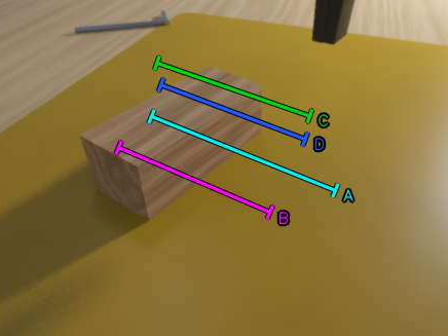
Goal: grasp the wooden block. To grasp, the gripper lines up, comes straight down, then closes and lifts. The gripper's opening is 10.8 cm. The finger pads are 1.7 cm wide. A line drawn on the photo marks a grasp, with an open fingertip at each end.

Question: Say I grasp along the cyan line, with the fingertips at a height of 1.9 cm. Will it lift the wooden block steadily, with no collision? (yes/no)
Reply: yes
